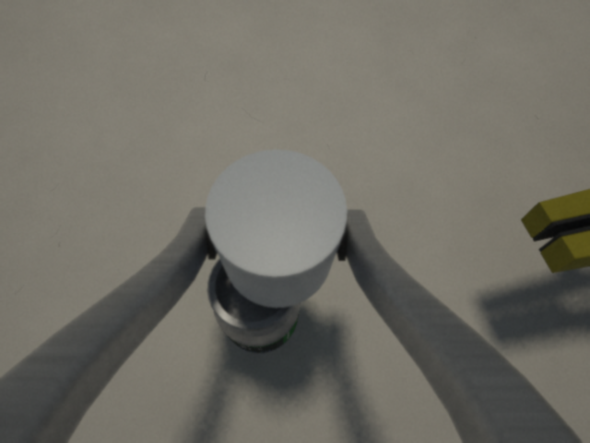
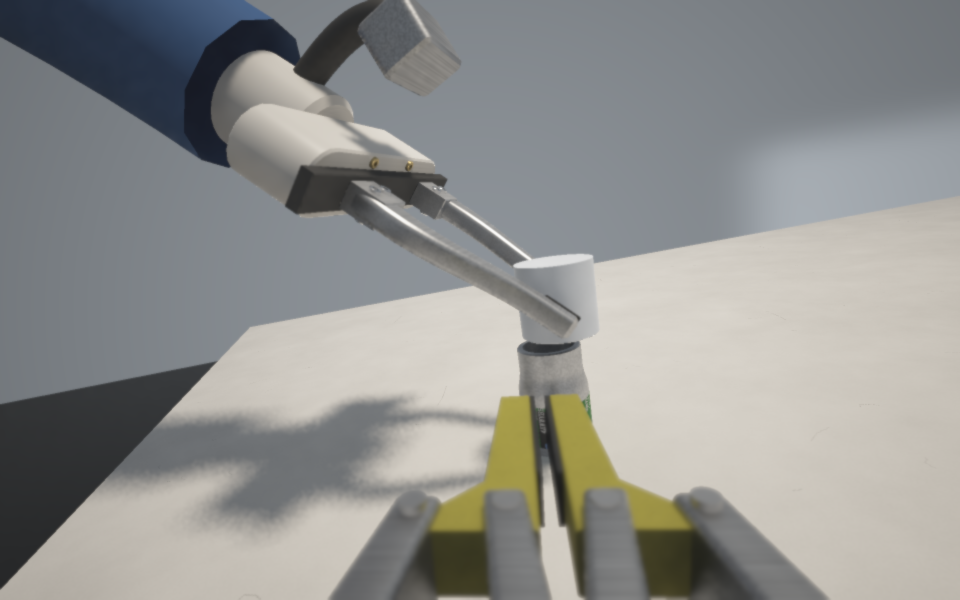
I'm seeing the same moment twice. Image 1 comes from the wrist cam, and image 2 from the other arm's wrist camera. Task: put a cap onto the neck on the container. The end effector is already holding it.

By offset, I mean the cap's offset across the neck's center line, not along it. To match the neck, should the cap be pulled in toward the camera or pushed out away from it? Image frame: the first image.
Pulled in
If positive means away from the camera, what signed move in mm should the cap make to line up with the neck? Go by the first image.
-6 mm
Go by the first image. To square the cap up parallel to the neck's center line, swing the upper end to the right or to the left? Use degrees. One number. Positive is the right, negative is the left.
0
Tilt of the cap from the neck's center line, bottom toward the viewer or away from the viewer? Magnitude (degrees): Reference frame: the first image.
0 degrees
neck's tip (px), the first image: [252, 284]
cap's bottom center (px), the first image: [278, 254]
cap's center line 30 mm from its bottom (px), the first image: [276, 210]
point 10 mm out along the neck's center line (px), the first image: [250, 274]
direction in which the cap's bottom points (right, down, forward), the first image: [-0.03, 0.42, 0.91]
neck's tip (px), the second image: [548, 344]
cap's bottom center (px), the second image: [560, 332]
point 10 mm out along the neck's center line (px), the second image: [545, 323]
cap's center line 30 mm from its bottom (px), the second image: [552, 264]
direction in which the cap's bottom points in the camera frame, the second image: [0.14, 0.97, 0.20]
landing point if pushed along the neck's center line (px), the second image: [562, 349]
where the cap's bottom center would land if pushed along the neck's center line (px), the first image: [278, 262]
